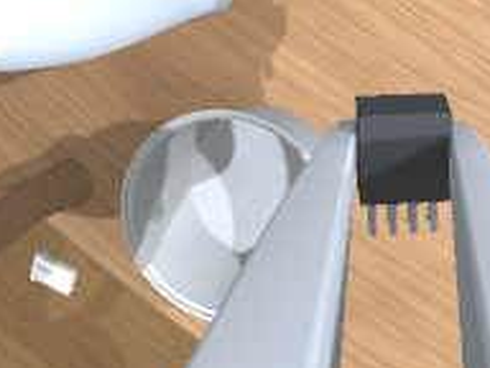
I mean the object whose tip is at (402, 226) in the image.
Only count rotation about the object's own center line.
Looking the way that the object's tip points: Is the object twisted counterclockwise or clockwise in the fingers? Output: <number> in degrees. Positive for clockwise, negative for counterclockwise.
-6.7
